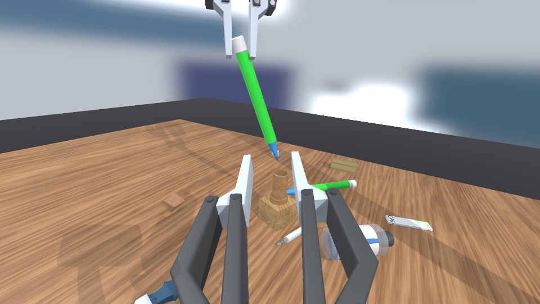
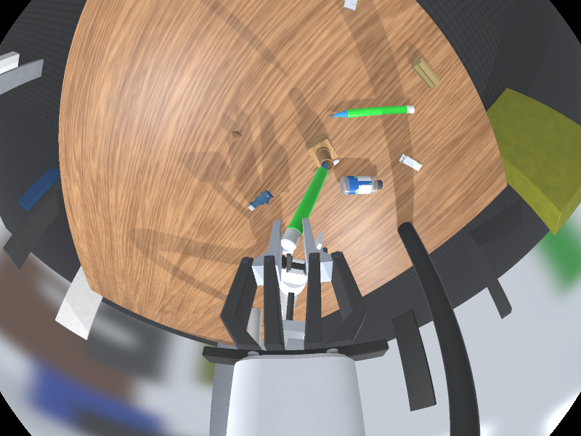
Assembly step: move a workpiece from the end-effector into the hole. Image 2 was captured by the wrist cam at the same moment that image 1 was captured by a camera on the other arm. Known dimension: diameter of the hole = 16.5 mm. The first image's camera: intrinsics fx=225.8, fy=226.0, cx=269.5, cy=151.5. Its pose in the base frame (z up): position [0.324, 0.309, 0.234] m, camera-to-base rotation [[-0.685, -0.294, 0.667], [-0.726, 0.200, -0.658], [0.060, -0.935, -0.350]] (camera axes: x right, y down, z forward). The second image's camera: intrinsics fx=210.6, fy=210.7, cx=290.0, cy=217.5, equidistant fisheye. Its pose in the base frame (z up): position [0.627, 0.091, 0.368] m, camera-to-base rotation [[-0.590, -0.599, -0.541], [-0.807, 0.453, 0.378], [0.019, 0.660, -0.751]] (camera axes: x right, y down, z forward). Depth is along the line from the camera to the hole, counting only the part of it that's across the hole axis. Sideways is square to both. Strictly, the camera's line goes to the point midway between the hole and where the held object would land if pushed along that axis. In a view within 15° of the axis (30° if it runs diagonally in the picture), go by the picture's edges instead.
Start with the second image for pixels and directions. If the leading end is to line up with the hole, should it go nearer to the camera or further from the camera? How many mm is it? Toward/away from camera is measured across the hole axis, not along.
Further, 11.2 mm
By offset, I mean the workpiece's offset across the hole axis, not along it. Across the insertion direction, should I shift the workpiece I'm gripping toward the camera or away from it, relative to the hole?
I should shift it away from the camera.
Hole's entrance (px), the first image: (280, 172)
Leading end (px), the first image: (278, 161)
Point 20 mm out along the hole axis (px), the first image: (282, 157)
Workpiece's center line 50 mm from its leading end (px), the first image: (265, 124)
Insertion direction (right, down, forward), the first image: [-0.06, 0.93, 0.35]
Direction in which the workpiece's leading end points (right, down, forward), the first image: [0.30, 0.86, 0.42]
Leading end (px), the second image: (327, 161)
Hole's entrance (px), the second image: (327, 165)
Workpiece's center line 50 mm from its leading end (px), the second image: (318, 181)
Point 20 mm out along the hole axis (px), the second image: (329, 172)
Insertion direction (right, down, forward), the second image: [-0.02, -0.66, 0.75]
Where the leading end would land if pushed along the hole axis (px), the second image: (326, 157)
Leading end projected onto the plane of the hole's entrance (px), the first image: (277, 168)
